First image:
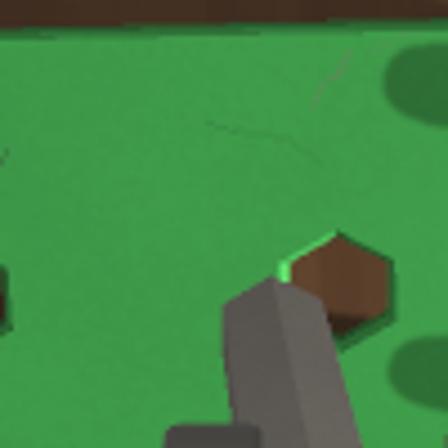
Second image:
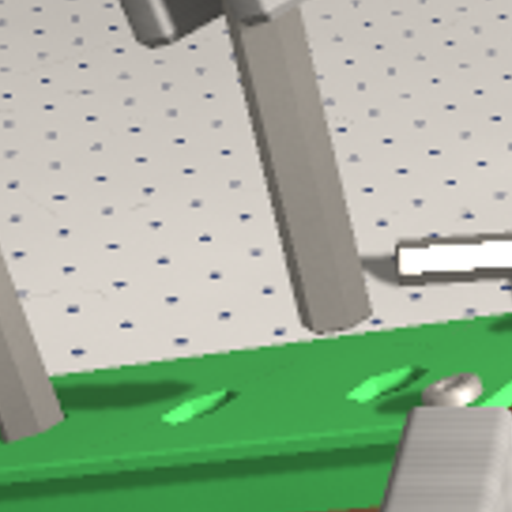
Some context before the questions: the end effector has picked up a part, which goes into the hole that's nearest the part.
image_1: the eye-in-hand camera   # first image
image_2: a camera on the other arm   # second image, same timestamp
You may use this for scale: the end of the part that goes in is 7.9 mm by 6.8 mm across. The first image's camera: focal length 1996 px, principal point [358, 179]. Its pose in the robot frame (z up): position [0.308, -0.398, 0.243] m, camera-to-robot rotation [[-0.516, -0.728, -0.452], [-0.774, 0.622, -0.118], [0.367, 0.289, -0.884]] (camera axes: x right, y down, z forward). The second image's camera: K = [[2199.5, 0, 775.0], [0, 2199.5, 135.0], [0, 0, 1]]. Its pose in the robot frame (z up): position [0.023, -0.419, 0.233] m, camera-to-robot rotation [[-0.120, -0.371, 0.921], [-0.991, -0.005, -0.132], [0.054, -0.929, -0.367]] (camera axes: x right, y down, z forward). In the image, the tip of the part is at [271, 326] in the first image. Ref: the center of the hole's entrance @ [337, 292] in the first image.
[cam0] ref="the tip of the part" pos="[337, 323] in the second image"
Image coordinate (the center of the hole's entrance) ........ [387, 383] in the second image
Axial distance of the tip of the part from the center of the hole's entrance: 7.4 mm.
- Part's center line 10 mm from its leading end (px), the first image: [284, 386]
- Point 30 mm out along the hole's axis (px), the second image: [298, 123]
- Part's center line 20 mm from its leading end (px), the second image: [295, 149]
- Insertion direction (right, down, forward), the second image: [0.28, 0.94, 0.20]
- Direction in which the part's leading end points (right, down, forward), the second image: [0.18, 0.95, 0.25]
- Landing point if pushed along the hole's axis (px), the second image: [359, 385]
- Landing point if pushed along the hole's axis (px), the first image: [275, 286]
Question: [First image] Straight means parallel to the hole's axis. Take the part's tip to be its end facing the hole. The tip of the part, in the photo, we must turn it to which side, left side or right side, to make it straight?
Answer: right
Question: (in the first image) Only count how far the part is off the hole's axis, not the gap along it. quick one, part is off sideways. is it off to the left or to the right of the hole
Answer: to the left
